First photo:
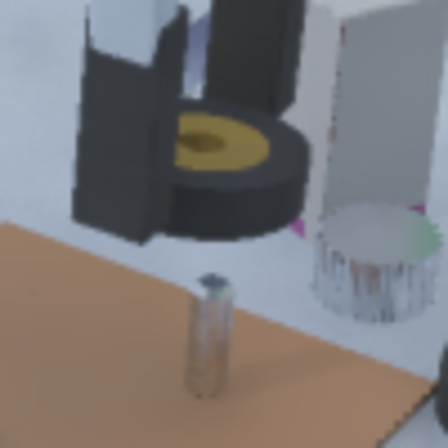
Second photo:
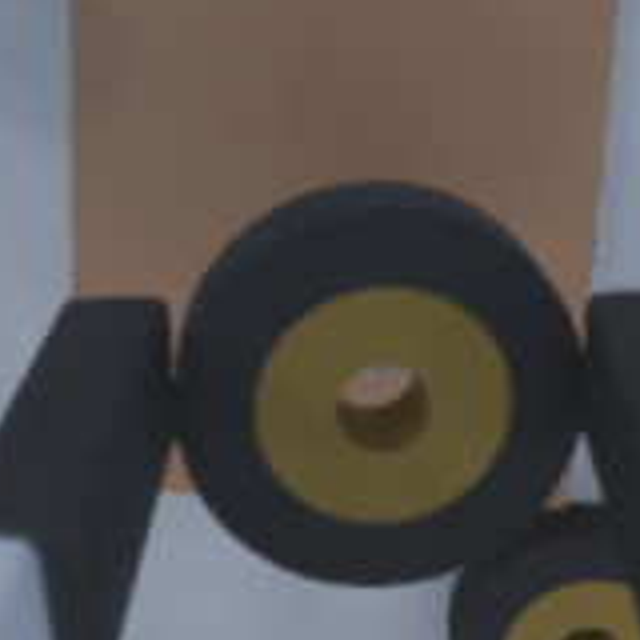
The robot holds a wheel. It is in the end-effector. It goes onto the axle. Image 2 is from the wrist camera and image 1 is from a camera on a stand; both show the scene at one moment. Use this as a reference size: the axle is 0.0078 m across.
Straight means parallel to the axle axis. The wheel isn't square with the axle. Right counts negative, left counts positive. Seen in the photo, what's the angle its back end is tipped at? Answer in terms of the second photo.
-6°

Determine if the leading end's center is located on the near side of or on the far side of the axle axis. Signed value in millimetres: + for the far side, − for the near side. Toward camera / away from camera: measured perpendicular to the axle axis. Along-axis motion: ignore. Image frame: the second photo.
-5
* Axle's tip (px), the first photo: (213, 282)
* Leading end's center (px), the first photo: (195, 194)
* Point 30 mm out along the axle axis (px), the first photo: (225, 135)
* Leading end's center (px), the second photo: (371, 366)
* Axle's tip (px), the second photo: (373, 347)
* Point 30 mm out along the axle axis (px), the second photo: (373, 473)
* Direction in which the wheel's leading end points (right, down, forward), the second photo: [-0.12, -0.30, 0.95]
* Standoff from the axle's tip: 17 mm
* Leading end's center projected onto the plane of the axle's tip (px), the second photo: (371, 307)
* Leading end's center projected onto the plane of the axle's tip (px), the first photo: (189, 274)
